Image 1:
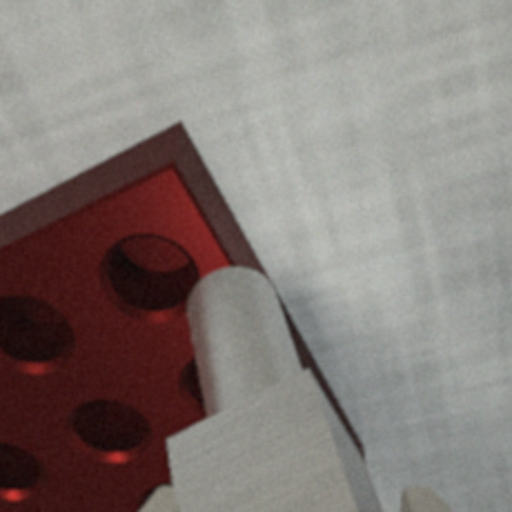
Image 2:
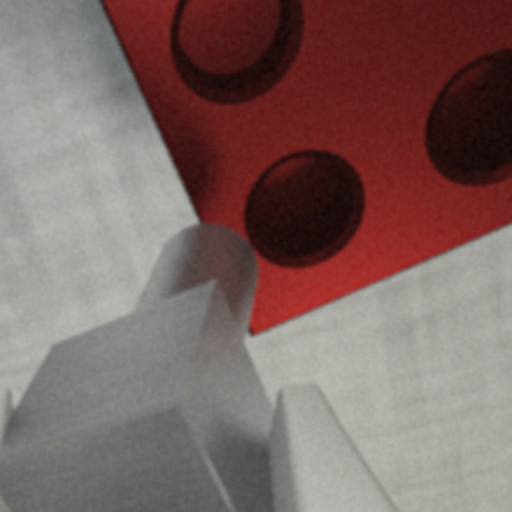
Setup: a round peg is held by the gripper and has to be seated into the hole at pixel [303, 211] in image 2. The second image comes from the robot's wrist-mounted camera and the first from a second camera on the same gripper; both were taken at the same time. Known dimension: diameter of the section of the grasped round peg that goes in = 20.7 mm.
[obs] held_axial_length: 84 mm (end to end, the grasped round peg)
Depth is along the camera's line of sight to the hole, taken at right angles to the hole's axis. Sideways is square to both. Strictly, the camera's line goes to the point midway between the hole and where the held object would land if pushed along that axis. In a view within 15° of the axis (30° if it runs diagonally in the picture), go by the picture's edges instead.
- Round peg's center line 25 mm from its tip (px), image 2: (189, 326)
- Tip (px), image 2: (206, 273)
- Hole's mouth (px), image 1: (150, 280)

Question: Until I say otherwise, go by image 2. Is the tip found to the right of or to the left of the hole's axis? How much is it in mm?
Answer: Left, 22.1 mm

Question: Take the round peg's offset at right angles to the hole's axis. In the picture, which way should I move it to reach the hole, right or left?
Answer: right
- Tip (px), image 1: (232, 307)
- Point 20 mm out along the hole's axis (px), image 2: (318, 244)
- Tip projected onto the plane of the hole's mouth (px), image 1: (235, 260)
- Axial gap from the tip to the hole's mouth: 20.2 mm

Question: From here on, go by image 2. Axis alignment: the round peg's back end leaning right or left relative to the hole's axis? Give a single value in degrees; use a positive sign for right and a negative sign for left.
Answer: -10

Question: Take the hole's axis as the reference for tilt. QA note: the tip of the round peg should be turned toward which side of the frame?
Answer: Left
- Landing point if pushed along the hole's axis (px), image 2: (201, 239)
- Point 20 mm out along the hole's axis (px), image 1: (141, 326)
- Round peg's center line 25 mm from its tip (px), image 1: (250, 374)

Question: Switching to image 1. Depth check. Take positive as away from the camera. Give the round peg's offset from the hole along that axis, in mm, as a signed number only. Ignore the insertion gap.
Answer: -9.1

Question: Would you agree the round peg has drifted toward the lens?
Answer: Yes
